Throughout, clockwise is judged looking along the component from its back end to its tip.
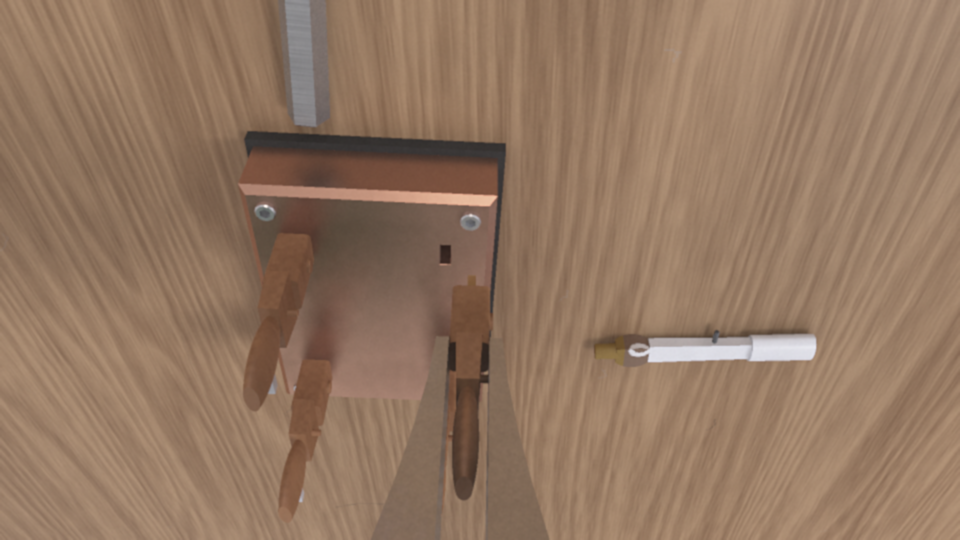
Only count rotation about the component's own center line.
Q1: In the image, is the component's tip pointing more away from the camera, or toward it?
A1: Away

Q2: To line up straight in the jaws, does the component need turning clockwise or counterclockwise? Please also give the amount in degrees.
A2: 0 degrees
